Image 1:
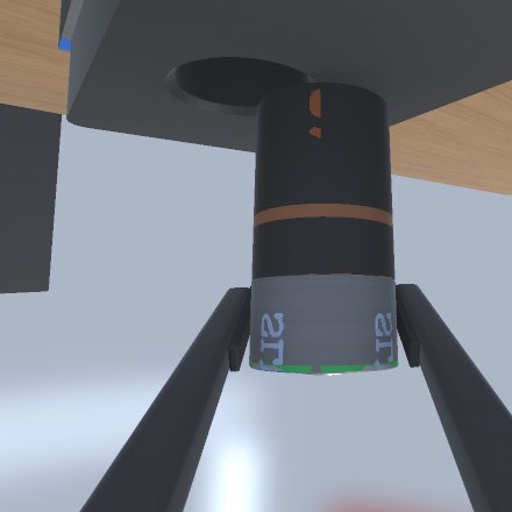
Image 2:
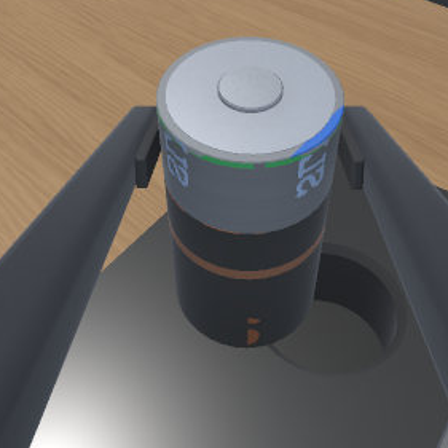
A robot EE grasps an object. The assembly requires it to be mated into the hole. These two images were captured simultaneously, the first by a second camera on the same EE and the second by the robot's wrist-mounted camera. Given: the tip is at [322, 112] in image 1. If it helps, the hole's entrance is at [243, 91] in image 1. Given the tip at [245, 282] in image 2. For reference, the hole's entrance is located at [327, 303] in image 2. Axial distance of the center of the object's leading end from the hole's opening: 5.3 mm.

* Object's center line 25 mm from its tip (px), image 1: [323, 209]
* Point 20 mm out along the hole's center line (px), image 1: [242, 169]
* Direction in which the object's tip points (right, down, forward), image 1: [0.00, -0.97, 0.23]
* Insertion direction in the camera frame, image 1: [-0.01, -0.99, 0.13]
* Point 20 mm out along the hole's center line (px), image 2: [334, 248]
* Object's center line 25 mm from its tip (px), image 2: [246, 217]
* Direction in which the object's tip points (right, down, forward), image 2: [0.00, 0.75, 0.67]
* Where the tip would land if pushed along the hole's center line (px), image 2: [245, 295]
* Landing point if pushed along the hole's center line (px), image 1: [322, 92]
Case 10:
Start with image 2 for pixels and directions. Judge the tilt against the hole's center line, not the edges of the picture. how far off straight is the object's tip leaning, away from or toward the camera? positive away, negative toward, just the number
+5°
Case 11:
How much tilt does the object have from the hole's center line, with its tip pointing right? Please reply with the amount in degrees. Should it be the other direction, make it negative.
-1
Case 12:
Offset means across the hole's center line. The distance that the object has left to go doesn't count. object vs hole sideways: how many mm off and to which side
19.9 mm, left
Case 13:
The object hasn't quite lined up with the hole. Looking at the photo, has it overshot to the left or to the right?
It has overshot to the left.
